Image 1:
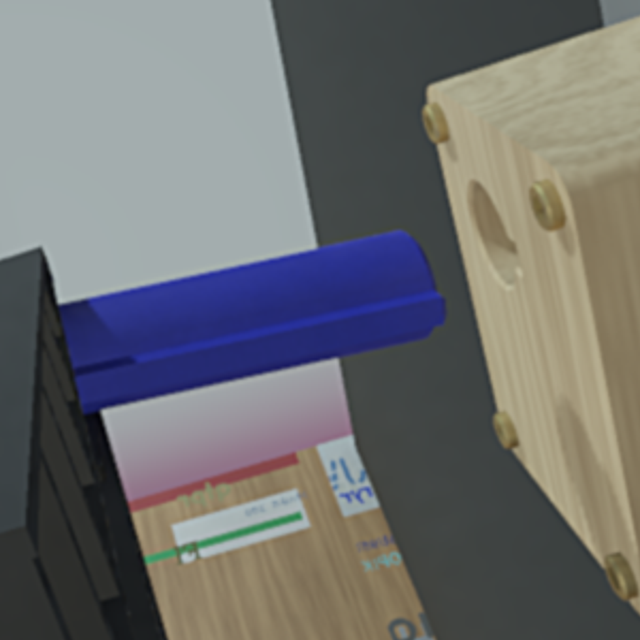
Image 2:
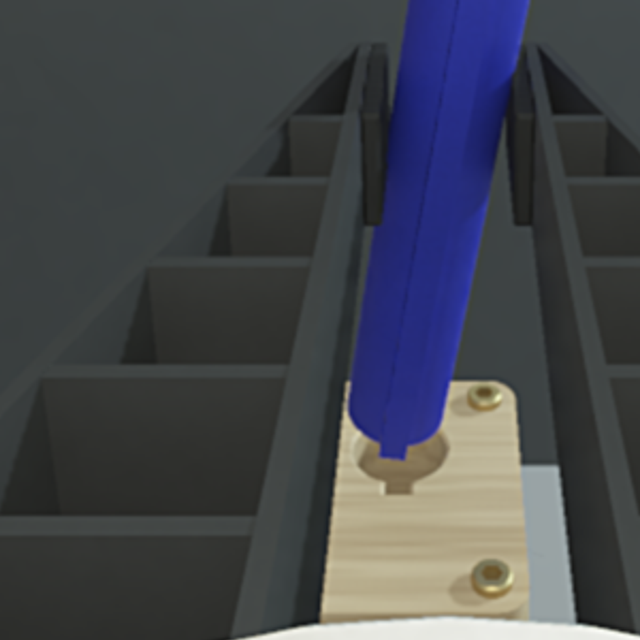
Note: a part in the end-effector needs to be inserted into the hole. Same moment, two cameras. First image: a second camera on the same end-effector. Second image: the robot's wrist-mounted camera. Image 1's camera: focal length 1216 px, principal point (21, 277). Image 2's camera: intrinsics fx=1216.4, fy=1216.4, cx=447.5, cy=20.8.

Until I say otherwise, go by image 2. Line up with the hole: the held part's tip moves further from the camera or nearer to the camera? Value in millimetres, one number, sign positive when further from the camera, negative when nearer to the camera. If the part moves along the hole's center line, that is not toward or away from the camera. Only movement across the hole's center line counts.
7.5
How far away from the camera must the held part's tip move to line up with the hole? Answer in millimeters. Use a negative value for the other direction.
7.5
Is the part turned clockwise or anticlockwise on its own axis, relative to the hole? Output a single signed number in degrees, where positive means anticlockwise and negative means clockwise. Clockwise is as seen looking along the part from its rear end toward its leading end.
0
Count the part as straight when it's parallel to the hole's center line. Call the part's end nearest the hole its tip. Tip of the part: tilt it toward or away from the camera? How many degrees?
Toward, 7°
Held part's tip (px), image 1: (416, 283)
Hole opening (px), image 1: (490, 235)
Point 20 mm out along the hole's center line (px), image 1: (354, 277)
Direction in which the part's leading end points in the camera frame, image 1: [0.98, -0.21, 0.05]
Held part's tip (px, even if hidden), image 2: (394, 412)
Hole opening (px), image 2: (399, 447)
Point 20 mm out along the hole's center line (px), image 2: (397, 348)
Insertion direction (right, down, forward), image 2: [0.00, 0.93, 0.35]
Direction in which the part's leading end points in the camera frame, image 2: [-0.15, 0.87, 0.46]
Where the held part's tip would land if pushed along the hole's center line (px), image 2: (395, 479)
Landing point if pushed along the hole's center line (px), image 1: (510, 254)
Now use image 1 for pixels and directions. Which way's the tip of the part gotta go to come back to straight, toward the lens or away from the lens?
Toward
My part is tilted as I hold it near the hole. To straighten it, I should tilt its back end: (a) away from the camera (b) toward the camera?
a
